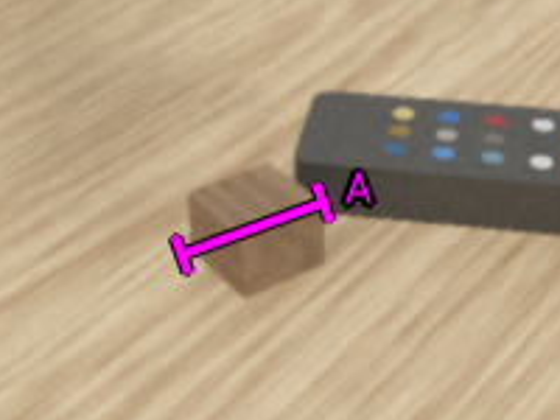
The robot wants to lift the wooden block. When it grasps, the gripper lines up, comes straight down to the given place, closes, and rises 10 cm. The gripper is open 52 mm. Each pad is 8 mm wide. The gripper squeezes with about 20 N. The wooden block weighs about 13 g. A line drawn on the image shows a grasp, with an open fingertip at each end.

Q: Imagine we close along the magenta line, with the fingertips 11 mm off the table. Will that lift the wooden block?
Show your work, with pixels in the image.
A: Open fingertips: (181, 254) and (323, 202)
Way in: clear.
The fingers overlap it by 11 mm from their tips.
Width at the pads: 30 mm
Once gripped, the pads press on it head-on.
Weight: about 13 g
Center of mass: (256, 228), 1 mm horizontally from the middle of where it's gripped
The pads can hold that.
Answer: Yes
